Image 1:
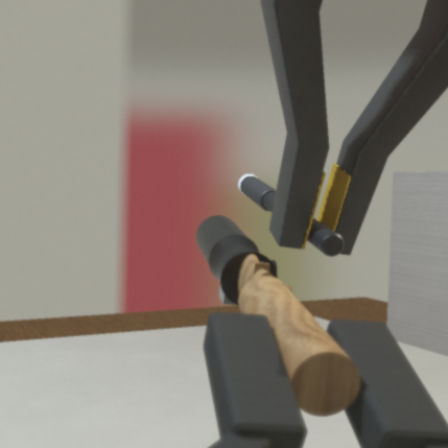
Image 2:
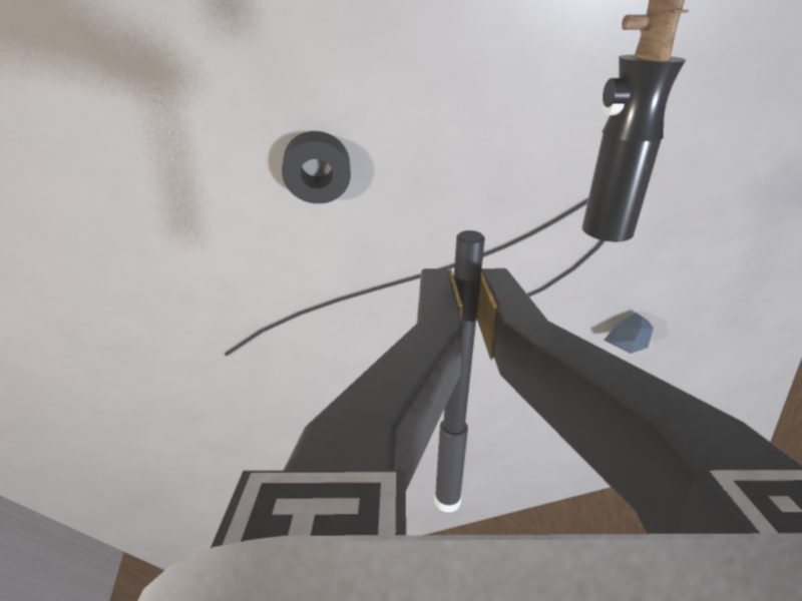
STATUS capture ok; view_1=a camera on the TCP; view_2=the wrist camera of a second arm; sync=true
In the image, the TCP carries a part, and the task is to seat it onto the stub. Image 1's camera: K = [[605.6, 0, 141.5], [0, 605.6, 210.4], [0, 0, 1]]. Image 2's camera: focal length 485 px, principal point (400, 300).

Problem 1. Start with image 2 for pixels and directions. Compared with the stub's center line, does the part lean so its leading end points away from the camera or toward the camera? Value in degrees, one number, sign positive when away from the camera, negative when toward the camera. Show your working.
If it were straight, the part would be seen about 67° from end-on
It's seen about 67° from end-on
Its rear end leans 67 - 67 = 0°
Answer: 0
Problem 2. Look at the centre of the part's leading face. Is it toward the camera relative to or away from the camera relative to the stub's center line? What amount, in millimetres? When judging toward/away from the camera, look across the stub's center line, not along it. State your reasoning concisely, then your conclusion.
Image 2: leading end at (607, 231), stub at (470, 235)
Image 1: leading end at (217, 235), stub at (333, 245)
Let g be the gap along the axis, d the offset away from image 2's camera, and s the offset to the right in image 2
s ≈ 29.5 mm
In image 2 it looks 2.8 mm out along the axis: 0.91 g + 0.41 d - 0.06 s = 2.8
In image 1 it looks 15.6 mm across the axis (down is positive): 0.99 d + 0.17 s = 15.6
Solving: g = 0.2 mm, d = 10.7 mm
Answer: Away, 10.7 mm
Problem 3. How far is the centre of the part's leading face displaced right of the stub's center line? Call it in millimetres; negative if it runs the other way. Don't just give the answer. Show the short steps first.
Leading end at (607, 231), stub at (470, 235)
Gap along the axis ≈ 0.2 mm
Pushed straight on, it lands at (606, 232)
Its miss has a component of 133.7 px right
Scale that way ≈ 4.54 px/mm
Offset = 133.7 / 4.54 = 29.4 mm
Answer: 29.4
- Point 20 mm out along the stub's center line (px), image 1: (364, 268)
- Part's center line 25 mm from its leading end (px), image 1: (237, 263)
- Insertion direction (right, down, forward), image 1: [-0.06, -0.21, 0.98]
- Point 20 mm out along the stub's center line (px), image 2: (478, 145)
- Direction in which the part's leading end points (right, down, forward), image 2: [0.00, 0.84, 0.54]
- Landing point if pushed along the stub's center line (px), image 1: (217, 235)
